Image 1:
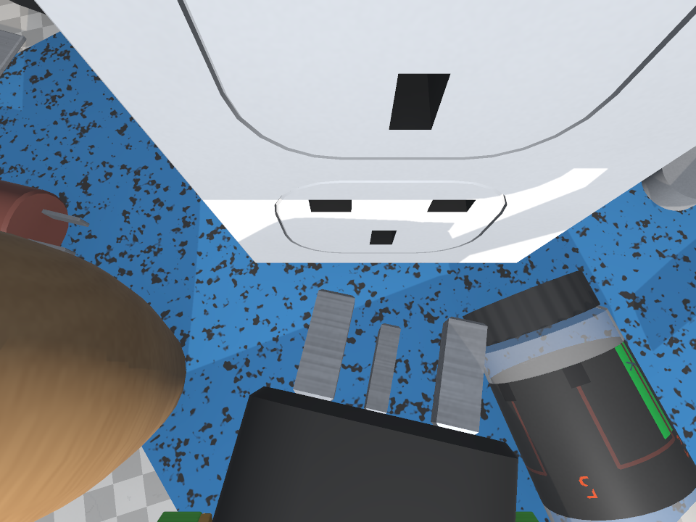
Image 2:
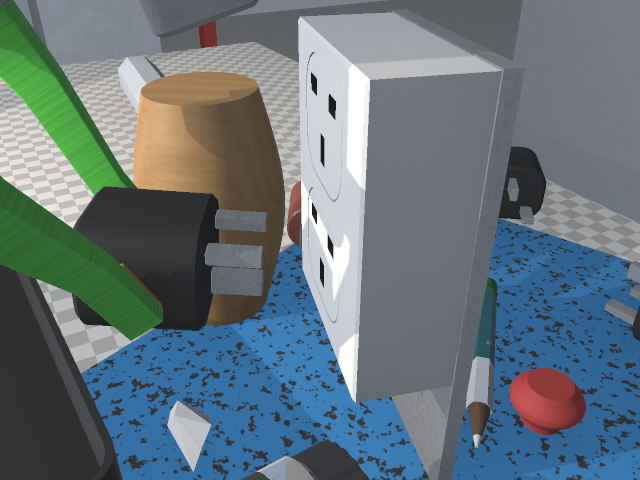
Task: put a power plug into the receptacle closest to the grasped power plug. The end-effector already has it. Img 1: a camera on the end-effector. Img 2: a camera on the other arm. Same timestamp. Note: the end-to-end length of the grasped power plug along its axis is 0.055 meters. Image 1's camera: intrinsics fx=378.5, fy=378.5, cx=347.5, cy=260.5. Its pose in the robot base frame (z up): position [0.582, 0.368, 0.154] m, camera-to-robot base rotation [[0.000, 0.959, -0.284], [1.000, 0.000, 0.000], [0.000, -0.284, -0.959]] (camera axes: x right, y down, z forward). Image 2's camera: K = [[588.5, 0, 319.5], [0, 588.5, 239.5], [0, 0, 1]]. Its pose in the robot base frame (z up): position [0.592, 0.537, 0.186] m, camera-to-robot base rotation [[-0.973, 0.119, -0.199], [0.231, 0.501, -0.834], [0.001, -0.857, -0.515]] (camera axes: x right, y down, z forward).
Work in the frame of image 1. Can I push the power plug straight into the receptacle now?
Not yet. Tilt the power plug's back end 12 degrees right and 6 degrees to the far side, pivoting on its leading end. Move the power plug 1.0 mm left. Then push it straight in.
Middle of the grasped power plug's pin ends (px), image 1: (393, 320)
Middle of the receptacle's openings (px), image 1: (385, 225)
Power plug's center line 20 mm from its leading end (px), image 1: (374, 430)
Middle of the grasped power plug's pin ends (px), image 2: (264, 264)
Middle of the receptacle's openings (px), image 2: (322, 254)
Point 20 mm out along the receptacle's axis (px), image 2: (262, 261)
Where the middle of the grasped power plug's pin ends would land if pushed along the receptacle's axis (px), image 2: (322, 256)
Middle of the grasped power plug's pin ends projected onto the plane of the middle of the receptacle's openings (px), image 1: (390, 226)
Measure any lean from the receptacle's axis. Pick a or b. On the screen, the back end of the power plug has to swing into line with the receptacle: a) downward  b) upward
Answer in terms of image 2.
a
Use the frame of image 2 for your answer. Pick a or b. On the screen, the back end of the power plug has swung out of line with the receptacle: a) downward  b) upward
b
